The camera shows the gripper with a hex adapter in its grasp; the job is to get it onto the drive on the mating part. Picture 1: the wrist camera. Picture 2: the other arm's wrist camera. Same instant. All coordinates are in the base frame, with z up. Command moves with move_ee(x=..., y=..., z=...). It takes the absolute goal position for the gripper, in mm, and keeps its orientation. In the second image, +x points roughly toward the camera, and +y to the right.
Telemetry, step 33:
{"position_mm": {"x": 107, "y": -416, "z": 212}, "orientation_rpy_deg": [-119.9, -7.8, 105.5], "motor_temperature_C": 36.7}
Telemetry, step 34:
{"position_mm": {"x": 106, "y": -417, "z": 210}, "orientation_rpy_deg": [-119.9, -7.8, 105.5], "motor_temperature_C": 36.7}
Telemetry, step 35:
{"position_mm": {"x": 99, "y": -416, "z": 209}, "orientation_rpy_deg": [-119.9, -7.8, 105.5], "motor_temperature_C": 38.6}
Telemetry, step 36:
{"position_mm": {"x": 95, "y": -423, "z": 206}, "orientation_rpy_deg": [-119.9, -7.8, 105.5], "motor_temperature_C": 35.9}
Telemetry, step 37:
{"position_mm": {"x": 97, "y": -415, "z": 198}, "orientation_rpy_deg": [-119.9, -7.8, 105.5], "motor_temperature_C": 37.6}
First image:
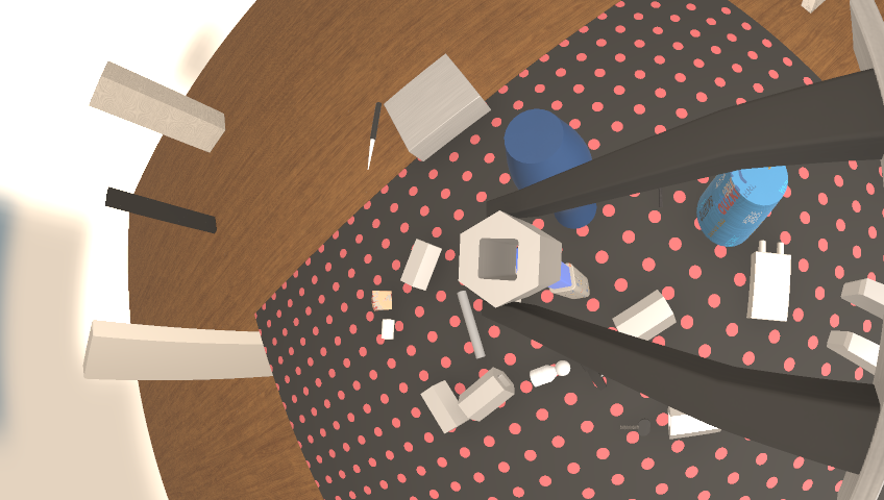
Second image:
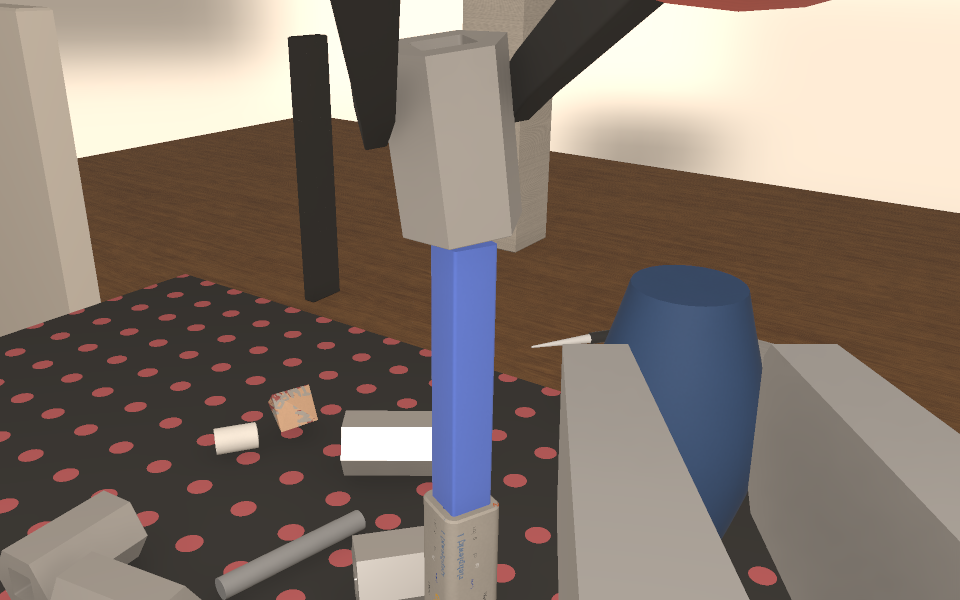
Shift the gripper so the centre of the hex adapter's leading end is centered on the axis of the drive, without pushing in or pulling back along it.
move_ee(x=95, y=-415, z=198)
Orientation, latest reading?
[-119.9, -7.8, 105.5]
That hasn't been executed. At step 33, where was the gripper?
{"x": 107, "y": -416, "z": 212}
